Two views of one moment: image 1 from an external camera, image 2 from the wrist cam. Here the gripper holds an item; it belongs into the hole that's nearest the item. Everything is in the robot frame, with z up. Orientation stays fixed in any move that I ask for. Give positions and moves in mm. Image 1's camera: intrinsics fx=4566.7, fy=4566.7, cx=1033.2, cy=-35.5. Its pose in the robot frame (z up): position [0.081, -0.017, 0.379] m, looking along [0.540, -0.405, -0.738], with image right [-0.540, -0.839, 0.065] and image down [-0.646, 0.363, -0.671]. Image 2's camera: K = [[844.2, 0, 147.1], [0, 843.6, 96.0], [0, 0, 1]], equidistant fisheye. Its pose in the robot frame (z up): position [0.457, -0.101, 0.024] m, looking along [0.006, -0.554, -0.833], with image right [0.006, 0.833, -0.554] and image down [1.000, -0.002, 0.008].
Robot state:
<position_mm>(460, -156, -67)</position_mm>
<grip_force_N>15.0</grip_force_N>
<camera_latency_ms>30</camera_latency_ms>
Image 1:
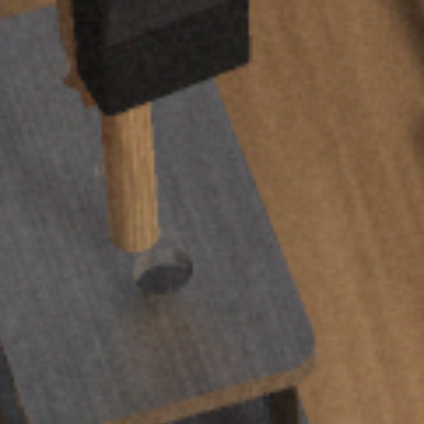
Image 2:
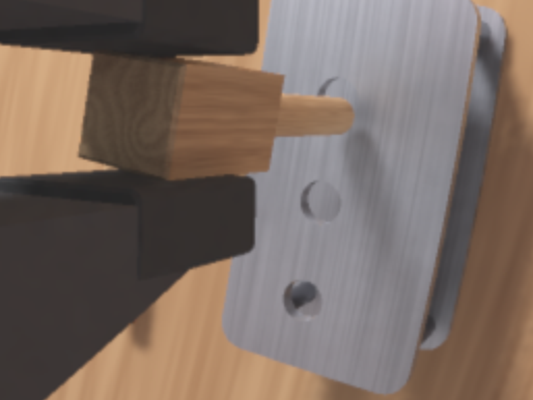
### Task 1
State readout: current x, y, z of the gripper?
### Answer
(460, -156, -67)

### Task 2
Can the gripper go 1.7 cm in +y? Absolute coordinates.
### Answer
(460, -139, -67)
